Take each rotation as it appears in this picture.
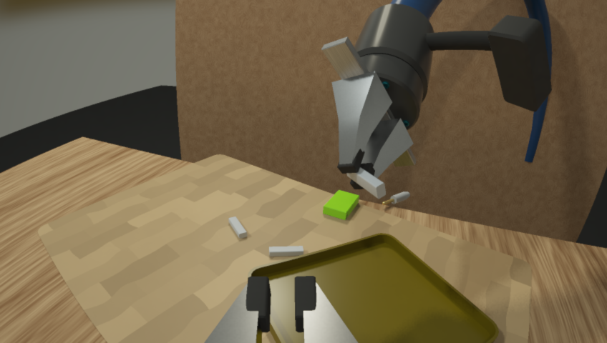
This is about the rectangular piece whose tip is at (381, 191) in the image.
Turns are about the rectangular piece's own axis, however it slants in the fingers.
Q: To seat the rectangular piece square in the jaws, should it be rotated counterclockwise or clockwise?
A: counterclockwise
